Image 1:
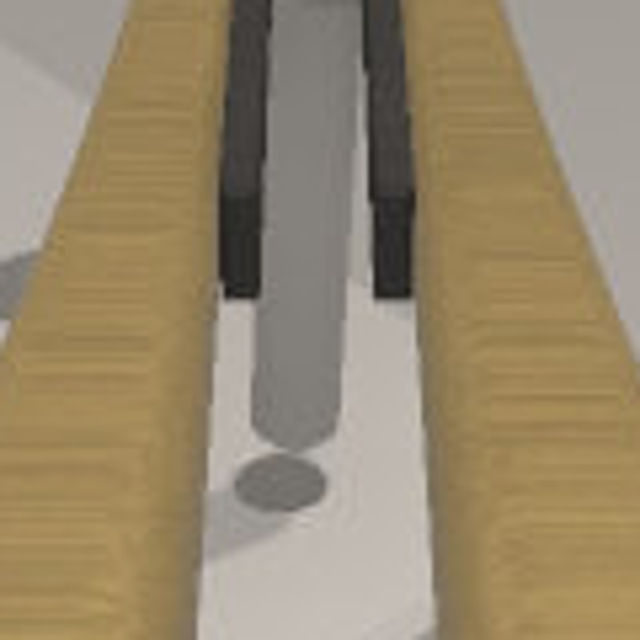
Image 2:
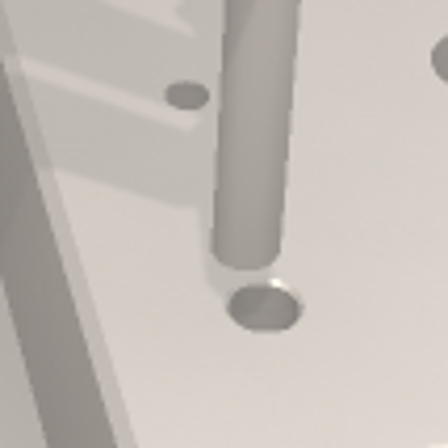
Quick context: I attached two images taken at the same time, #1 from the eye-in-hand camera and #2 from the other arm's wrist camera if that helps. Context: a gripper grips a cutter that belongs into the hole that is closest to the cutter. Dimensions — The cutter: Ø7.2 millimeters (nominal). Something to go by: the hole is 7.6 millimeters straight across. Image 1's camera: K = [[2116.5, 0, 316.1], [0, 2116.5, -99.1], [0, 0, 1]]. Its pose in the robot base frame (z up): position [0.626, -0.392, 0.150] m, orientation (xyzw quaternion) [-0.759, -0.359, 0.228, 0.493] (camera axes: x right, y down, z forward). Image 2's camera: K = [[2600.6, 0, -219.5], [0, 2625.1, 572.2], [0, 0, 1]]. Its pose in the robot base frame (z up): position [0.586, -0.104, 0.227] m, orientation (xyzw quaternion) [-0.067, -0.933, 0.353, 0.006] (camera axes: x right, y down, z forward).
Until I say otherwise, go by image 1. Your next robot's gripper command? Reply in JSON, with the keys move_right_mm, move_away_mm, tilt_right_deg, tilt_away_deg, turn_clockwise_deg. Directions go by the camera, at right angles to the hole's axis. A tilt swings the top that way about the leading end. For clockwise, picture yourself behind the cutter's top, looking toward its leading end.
{"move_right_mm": -1.1, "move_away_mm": 2.4, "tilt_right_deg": -2, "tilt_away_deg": 2, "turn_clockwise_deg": 0}
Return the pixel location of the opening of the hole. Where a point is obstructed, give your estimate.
[280, 478]
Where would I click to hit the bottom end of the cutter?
[294, 426]
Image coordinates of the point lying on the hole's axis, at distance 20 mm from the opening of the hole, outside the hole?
[280, 278]
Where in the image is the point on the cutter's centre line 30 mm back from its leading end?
[309, 111]
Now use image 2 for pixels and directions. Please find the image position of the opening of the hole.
[264, 304]
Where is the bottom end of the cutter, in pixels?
[245, 252]
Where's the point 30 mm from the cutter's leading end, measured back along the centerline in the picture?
[261, 21]
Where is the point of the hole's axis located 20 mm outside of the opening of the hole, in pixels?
[284, 159]
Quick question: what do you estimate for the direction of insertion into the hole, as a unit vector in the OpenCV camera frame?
[0.04, 0.66, 0.75]
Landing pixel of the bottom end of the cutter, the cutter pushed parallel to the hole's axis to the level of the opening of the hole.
[239, 303]
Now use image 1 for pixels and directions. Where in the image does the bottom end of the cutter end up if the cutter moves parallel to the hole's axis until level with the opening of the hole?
[294, 497]
